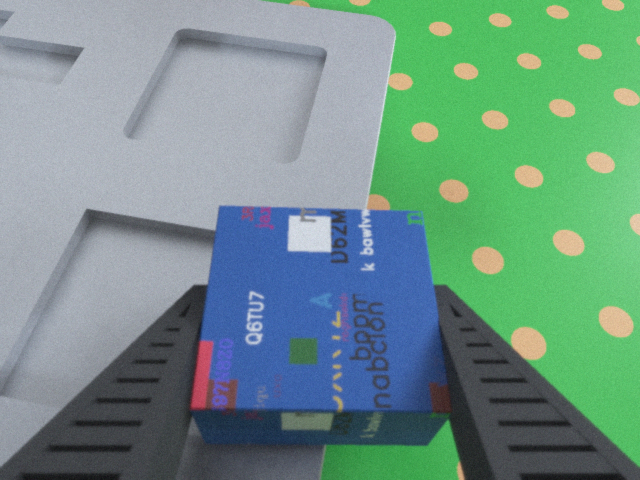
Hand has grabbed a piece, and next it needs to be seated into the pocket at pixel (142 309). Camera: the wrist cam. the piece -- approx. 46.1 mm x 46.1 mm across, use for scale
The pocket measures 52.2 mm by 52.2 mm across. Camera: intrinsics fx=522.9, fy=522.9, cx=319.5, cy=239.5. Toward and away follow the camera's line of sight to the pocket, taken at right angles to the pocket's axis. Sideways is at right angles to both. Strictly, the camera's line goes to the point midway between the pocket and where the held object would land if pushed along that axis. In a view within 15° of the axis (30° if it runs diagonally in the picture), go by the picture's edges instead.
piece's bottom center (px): [317, 342]
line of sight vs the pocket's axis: 30°
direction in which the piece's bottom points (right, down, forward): [-0.05, 0.59, 0.81]
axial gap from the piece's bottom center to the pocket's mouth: 3.1 mm
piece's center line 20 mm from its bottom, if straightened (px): [319, 305]
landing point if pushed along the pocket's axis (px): [316, 347]
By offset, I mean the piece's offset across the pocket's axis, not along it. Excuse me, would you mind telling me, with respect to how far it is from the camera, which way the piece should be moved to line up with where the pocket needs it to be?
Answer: Farther from the camera
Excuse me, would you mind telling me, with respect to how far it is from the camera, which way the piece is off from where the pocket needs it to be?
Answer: Too near the camera
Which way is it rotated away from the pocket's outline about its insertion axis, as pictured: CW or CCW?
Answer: CCW
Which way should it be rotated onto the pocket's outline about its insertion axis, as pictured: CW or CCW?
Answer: CW
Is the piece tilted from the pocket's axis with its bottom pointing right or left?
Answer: left
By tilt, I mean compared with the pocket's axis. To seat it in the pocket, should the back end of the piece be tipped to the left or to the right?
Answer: left
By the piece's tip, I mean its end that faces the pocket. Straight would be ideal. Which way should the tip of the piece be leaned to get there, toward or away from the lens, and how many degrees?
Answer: Away from the lens, 3°
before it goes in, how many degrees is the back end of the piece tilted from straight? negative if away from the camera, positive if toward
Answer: -3°
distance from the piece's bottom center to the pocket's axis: 44.2 mm
